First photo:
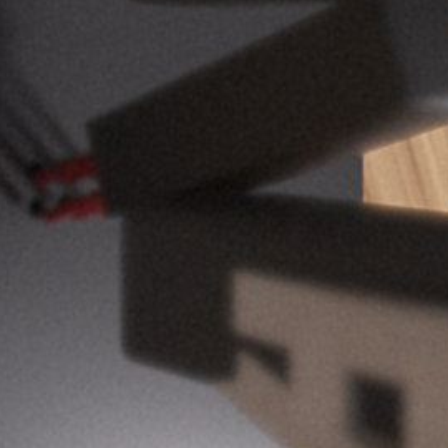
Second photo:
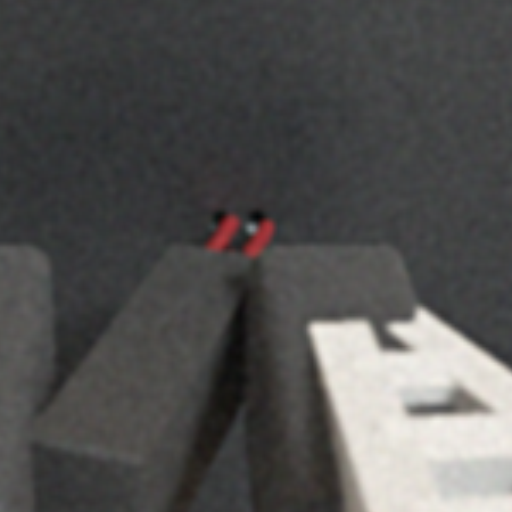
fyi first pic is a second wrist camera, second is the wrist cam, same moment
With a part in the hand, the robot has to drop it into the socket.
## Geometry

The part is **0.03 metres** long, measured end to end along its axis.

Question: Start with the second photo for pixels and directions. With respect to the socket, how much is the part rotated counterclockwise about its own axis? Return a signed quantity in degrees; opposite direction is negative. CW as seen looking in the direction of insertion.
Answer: -1
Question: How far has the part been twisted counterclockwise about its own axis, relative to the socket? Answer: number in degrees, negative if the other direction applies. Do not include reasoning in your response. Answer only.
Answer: -1
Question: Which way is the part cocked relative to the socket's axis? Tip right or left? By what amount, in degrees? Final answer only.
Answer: right, 19°
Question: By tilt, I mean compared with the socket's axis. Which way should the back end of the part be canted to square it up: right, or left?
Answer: It should be canted right.
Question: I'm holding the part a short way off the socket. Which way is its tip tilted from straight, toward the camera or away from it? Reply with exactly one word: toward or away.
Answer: away
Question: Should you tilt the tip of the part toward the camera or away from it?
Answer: toward
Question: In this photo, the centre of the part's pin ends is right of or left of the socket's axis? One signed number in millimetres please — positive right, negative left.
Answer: 0.6
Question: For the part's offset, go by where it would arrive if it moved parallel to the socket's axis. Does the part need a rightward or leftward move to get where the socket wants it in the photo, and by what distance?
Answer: Leftward, 0.6 mm
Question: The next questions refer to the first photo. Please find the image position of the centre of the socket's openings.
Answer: (65,185)
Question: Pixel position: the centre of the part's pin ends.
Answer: (72,195)
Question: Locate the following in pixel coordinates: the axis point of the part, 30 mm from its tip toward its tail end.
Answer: (439,48)
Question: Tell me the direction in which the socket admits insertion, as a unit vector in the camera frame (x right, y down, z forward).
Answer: [-0.60, 0.00, 0.80]
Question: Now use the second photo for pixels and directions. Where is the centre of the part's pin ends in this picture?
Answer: (247,257)
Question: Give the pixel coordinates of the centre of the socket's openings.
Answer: (237,252)
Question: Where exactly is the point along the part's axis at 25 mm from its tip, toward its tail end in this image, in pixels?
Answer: (123,460)
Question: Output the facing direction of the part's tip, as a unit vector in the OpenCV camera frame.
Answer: [0.33, -0.30, 0.89]
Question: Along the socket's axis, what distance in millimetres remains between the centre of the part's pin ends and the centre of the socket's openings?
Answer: 0.8 mm
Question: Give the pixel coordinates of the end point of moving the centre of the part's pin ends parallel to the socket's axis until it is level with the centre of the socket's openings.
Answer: (247,252)
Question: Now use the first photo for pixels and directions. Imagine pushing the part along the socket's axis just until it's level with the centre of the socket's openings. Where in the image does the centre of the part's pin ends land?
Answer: (65,194)
